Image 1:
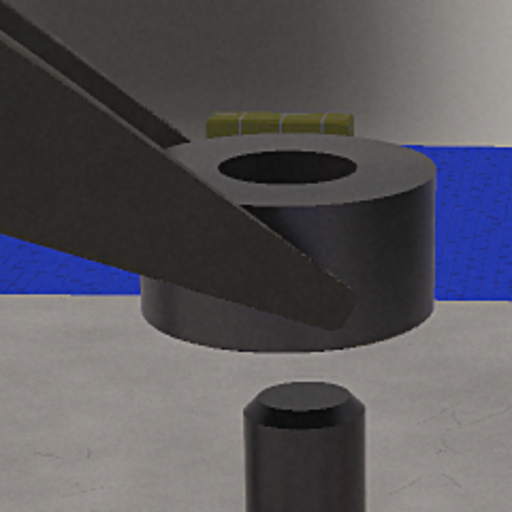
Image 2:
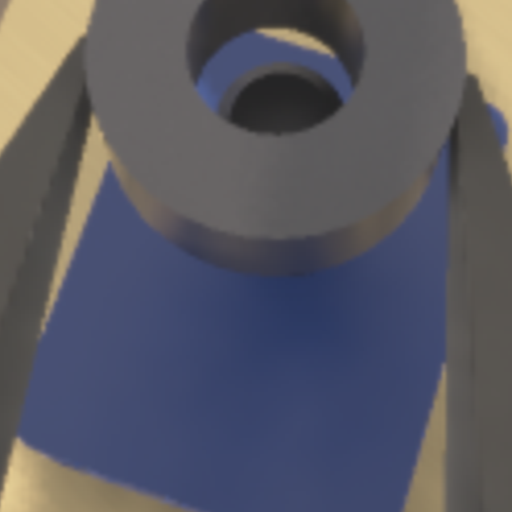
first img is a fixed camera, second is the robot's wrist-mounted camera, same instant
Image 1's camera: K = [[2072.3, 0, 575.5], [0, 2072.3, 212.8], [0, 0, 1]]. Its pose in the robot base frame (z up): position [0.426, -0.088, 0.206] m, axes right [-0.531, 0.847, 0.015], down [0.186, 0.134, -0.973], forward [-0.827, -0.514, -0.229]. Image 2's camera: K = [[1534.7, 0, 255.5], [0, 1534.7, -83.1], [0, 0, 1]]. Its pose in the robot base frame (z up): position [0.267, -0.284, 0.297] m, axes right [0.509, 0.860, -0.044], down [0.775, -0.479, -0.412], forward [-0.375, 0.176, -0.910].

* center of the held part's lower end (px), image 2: [274, 104]
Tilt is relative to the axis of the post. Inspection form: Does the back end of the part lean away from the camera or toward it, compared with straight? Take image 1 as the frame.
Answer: The back end leans 2° toward the camera.
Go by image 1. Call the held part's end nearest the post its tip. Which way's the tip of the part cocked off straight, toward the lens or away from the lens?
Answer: Away
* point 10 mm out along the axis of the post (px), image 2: [278, 96]
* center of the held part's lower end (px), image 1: [289, 306]
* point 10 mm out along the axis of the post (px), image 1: [303, 324]
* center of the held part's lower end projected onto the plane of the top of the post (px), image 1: [290, 396]
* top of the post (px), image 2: [280, 121]
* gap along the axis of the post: 13 mm
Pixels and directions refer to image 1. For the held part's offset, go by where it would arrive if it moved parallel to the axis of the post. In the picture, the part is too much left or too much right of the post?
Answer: Too much left
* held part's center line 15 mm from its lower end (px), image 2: [275, 61]
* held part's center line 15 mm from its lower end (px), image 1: [288, 198]
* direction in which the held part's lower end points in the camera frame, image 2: [0.00, 0.41, 0.91]
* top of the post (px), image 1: [304, 395]
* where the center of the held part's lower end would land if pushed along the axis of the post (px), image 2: [277, 135]
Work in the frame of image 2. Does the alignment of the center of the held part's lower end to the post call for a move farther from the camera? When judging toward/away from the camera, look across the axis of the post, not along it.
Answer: yes
